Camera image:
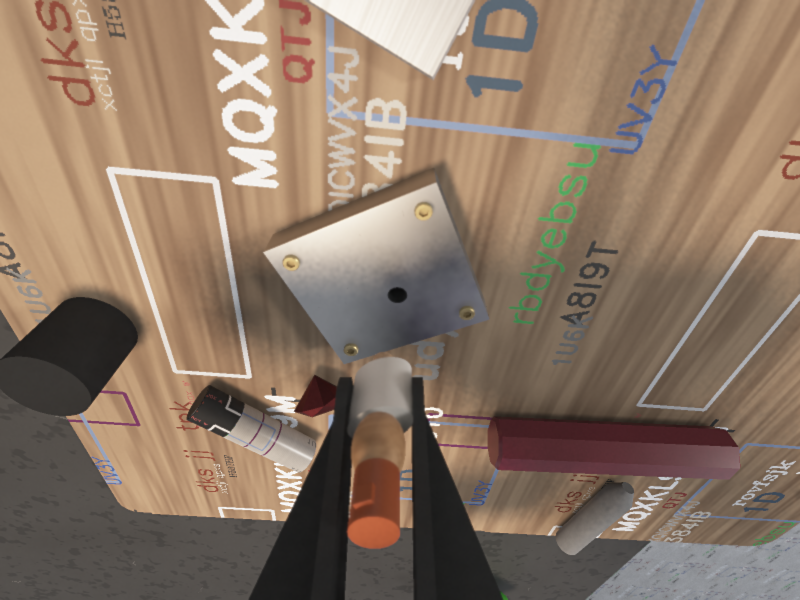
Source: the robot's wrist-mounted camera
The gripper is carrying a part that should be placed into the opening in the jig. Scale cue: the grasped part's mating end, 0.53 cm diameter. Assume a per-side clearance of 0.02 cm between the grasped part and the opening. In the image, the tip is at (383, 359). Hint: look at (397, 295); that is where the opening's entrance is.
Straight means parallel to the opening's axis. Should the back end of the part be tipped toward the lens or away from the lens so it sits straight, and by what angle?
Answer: Away from the lens, 8°
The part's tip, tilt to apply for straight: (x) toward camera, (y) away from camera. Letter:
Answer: x
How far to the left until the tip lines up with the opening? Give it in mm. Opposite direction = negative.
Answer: -3.0
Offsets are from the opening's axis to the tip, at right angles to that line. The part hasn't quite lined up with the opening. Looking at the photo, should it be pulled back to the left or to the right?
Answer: It should be pulled back to the right.
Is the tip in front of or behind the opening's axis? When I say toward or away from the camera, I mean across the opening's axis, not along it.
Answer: Behind
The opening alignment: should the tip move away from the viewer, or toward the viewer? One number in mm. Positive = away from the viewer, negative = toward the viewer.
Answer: -4.9
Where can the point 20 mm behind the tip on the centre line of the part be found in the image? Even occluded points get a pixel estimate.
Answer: (380, 416)
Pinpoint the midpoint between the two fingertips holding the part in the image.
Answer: (382, 380)
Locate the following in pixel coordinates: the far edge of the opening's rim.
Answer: (397, 303)
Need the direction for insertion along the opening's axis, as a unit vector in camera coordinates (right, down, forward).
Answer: [0.01, -0.60, 0.80]
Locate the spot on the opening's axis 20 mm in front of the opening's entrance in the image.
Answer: (396, 342)
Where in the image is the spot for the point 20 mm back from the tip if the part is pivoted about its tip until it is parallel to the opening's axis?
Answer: (380, 425)
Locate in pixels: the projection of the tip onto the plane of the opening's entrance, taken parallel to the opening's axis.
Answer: (386, 308)
